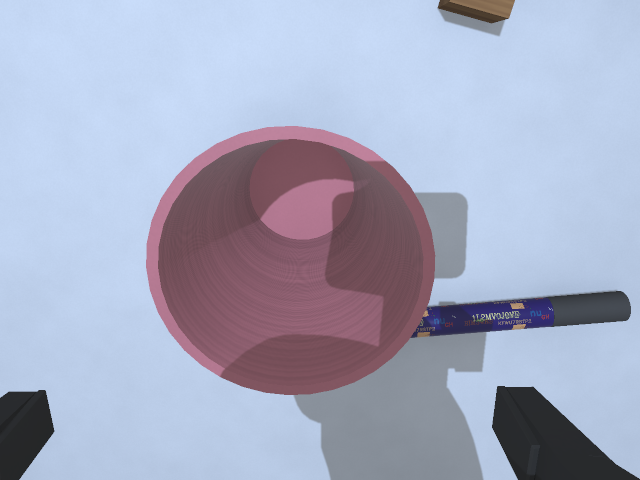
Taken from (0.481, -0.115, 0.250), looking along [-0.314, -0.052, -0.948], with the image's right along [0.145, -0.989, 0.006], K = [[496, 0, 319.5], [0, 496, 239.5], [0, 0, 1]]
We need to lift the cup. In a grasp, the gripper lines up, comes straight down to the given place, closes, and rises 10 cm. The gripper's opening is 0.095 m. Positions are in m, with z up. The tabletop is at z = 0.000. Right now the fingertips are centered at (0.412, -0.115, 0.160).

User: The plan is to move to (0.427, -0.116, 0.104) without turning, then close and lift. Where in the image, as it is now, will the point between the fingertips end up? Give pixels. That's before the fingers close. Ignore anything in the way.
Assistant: (296, 255)

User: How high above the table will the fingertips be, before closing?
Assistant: 0.104 m

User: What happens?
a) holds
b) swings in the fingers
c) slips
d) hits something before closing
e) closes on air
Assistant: a

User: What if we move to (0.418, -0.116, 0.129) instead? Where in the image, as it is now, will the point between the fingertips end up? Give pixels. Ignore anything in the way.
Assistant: (285, 317)

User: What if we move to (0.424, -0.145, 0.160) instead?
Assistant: (420, 379)
